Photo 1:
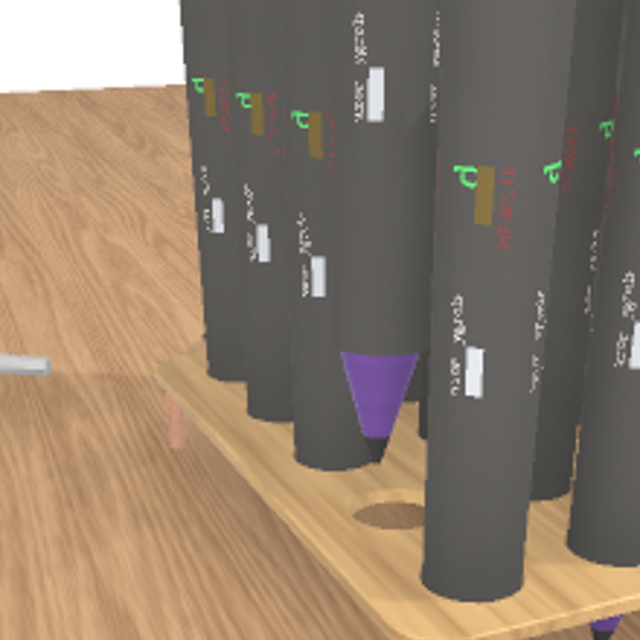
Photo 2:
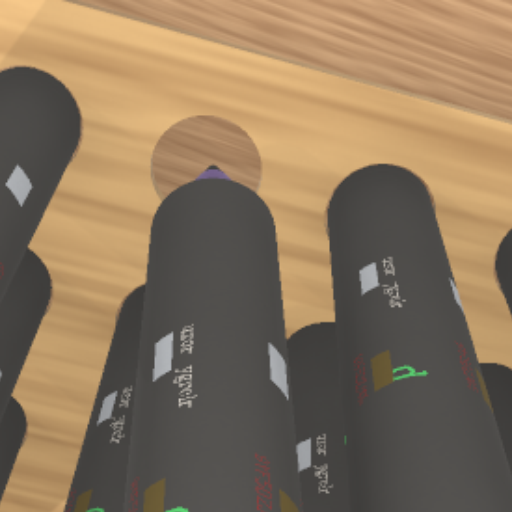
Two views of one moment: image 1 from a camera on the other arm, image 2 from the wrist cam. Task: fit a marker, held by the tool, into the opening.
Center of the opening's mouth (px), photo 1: (396, 508)
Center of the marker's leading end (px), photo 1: (376, 462)
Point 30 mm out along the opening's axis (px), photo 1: (399, 364)
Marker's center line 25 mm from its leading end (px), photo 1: (380, 333)
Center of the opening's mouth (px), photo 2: (206, 171)
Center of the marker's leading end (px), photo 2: (213, 170)
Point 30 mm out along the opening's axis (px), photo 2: (193, 241)
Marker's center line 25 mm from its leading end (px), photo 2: (213, 243)
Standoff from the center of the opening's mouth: 10.5 mm
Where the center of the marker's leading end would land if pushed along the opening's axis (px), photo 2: (216, 148)
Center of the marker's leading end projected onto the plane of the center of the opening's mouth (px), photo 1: (375, 510)
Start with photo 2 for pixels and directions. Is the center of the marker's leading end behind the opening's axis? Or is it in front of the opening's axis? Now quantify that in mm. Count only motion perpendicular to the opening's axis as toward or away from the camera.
4.2 mm in front
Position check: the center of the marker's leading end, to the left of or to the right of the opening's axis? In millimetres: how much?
1.2 mm right
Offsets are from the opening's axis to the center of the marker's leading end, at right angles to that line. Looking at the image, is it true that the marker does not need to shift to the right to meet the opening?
Yes
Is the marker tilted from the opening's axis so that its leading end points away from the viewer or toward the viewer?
Toward
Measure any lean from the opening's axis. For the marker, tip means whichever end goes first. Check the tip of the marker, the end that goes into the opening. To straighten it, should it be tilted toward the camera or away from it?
Away from it
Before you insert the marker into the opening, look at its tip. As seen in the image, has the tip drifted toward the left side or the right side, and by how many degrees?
The left side, 3.9 degrees
